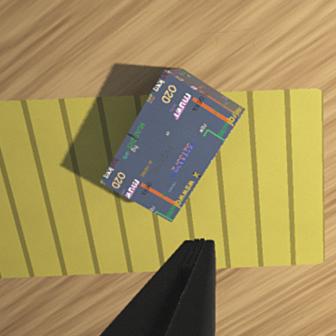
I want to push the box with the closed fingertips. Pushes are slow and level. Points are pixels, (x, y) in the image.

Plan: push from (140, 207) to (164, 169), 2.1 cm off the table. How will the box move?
It slides along with almost no turn.
